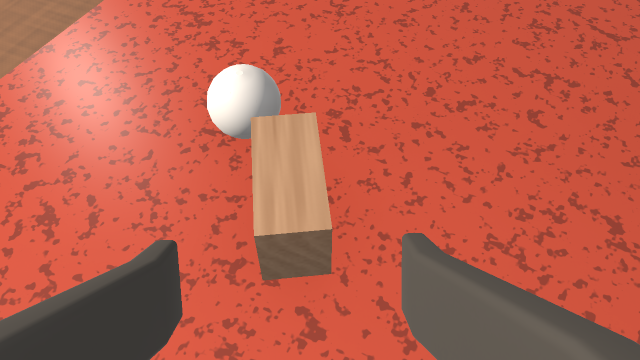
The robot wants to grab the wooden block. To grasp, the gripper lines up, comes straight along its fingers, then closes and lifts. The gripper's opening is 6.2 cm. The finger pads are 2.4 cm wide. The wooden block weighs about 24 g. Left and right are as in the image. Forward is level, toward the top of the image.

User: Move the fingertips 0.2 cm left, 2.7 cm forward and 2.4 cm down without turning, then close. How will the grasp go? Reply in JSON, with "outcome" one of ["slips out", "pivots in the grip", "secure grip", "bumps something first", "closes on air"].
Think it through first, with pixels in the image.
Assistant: Open fingertips: (203, 242) and (380, 237)
Their height above the table: 1.4 cm
Way in: clear.
The fingers overlap it by 1.6 cm from their tips.
Width at the pads: 2.5 cm
Once gripped, the pads press on it head-on.
Weight: about 24 g
Center of mass: (290, 193)
The pads can hold that.
Answer: {"outcome": "secure grip"}
